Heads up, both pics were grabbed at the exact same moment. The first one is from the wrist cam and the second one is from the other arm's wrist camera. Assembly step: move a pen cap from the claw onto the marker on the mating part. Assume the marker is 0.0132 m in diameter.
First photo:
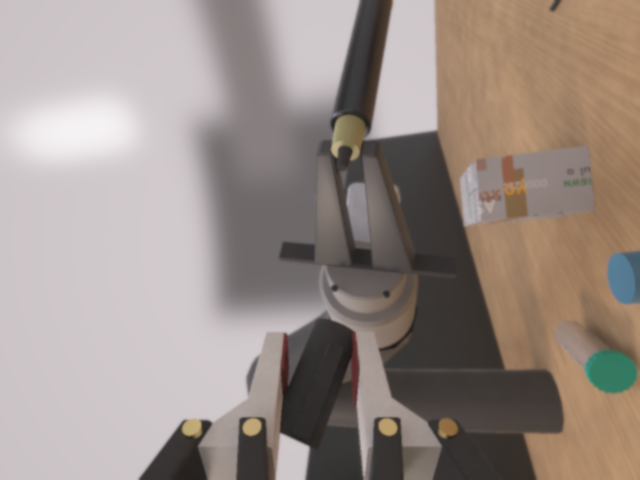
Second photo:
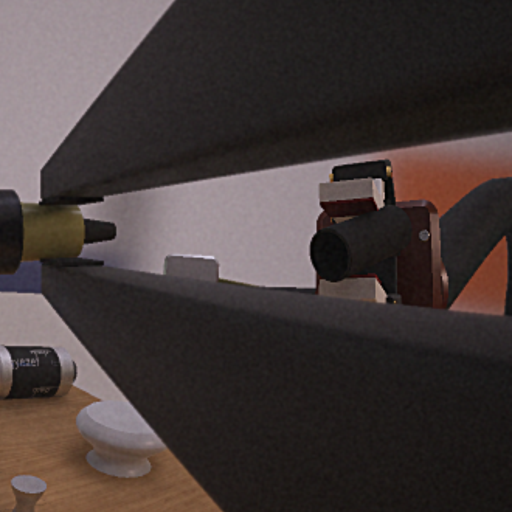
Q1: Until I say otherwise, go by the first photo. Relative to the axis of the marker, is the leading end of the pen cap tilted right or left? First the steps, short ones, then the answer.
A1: Leading end at (337, 328)
30 mm back along its center line: (303, 415)
If it were straight, that would be at (321, 421)
The difference has a component of 19.2 px left
At about 3.19 px/mm, that's 19.2 / 3.19 = 6.0 mm
Its tail end leans asin(6.0 / 30) = 12° that way, so its leading end points right
So: Right
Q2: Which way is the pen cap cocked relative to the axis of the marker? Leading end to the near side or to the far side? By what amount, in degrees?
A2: 0 degrees
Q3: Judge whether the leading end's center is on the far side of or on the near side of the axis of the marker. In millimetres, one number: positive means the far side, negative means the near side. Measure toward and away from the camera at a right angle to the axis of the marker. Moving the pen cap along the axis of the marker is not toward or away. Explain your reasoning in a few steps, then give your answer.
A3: The first photo: leading end at (337, 328), marker at (341, 168)
The second photo: leading end at (329, 255), marker at (113, 231)
Let g be the gap along the axis, d the offset away from the first photo's camera, and s the offset to the right in the first photo
s ≈ 9.5 mm
In the first photo it looks 54.3 mm out along the axis: 0.78 g + 0.63 d - 0.02 s = 54.3
In the second photo it looks 62.1 mm out along the axis: 0.91 g + 0.4 d + 0.09 s = 62.1
Solving: g = 64.2 mm, d = 6.9 mm
So: +6.9
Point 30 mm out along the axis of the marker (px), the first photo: (329, 230)
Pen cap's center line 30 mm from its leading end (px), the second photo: (382, 233)
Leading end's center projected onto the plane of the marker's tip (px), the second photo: (130, 266)
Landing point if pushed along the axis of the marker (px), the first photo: (362, 183)
